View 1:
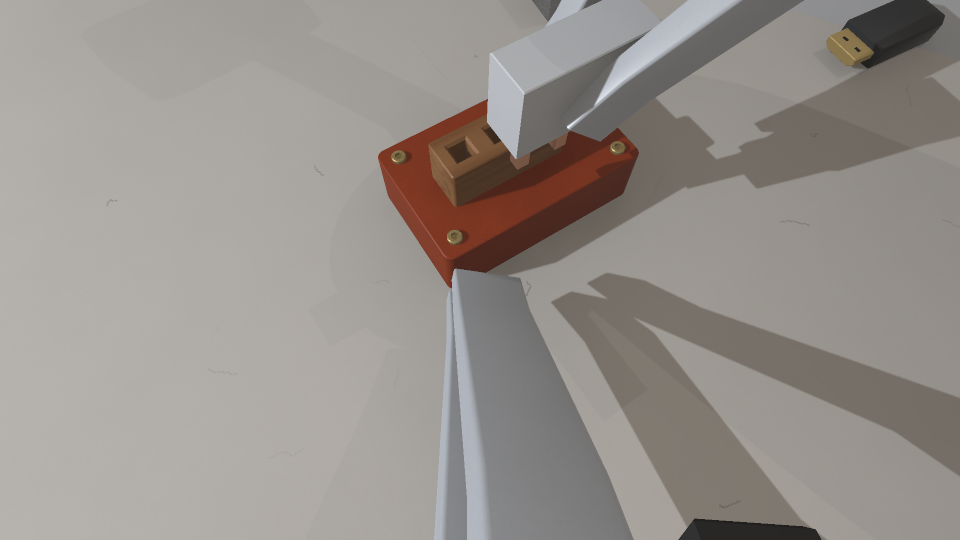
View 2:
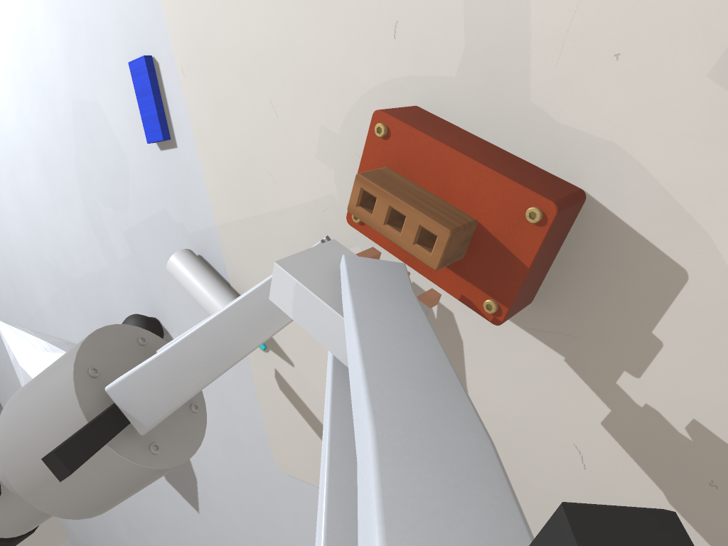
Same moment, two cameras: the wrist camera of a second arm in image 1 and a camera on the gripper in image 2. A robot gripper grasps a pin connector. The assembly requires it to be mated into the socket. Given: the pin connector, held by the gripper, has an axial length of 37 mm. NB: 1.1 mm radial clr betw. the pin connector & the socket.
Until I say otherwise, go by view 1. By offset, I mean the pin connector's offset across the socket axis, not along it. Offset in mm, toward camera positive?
3.6 mm
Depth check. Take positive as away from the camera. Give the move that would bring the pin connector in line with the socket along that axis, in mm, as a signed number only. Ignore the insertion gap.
+3.6
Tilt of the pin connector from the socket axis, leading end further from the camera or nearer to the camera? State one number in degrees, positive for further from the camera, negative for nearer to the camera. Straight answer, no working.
2
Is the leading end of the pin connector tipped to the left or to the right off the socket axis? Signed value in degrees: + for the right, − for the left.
-1
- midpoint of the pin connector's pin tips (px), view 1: (555, 142)
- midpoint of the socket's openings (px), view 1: (498, 130)
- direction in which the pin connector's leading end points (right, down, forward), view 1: [-0.01, 0.40, 0.91]
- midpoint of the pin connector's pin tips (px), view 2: (404, 274)
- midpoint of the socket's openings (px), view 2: (394, 220)
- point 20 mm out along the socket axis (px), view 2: (350, 236)
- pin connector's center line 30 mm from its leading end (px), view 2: (335, 309)
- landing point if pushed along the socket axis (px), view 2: (408, 272)
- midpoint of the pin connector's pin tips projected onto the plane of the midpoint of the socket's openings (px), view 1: (555, 146)
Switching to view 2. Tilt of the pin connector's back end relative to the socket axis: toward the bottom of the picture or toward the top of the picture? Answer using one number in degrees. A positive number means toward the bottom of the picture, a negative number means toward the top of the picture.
1
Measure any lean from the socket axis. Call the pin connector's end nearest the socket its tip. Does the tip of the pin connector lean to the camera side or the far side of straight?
It leans to the camera side, by 2°.
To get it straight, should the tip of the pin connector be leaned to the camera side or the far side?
Lean it 2° to the far side.
